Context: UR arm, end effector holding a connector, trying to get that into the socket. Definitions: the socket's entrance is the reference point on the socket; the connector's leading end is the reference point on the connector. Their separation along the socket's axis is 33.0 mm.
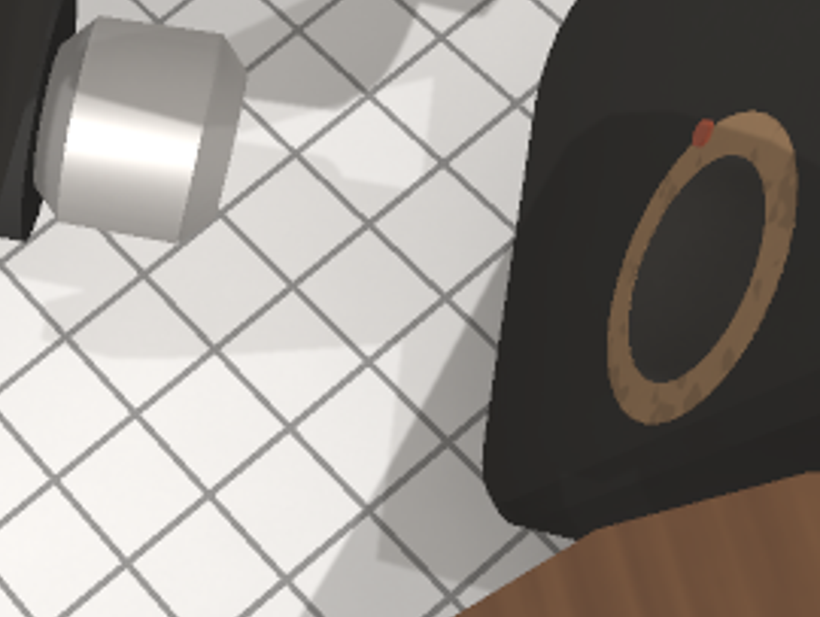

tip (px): (230, 146)
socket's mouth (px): (691, 270)
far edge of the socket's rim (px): (642, 259)
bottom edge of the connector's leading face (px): (213, 218)
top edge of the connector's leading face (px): (247, 71)
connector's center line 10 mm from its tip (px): (100, 124)
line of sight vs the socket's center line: 66°

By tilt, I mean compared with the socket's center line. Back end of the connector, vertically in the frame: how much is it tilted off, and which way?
2°, down

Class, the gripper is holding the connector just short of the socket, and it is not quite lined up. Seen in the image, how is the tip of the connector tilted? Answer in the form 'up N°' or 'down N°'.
up 2°

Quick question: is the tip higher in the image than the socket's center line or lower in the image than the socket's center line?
higher

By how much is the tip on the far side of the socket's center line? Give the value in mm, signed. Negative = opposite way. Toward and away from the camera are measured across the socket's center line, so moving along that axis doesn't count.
2

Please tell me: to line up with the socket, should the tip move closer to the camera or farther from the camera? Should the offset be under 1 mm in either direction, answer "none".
closer

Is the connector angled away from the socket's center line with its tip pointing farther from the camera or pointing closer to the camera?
closer

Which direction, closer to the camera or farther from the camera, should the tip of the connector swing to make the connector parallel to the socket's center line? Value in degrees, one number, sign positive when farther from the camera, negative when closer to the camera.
2
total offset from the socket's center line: 3 mm
